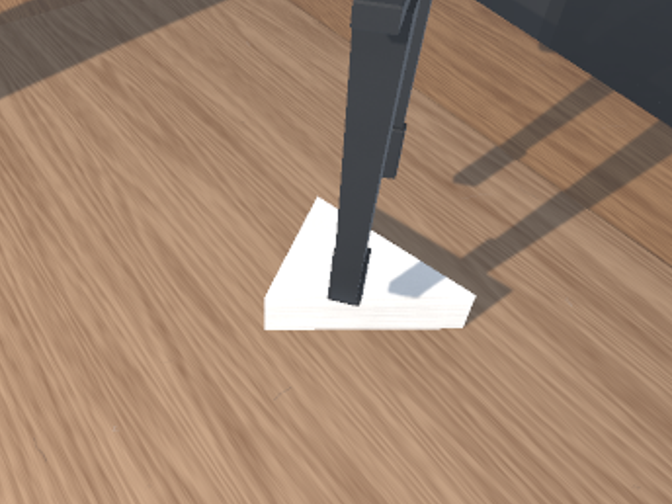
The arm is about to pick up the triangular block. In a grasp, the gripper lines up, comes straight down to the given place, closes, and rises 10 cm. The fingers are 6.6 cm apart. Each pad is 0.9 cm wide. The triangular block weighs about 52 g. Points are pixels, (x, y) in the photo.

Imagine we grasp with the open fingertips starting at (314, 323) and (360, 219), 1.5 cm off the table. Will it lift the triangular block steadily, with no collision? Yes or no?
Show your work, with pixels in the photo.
Way in: clear.
The fingers overlap it by 0.7 cm from their tips.
Width at the pads: 5.1 cm
Once gripped, the pads press on it about 25° from head-on.
Weight: about 52 g
Center of mass: (348, 277), 0.5 cm horizontally from the middle of where it's gripped
The pads can hold that.
Answer: Yes
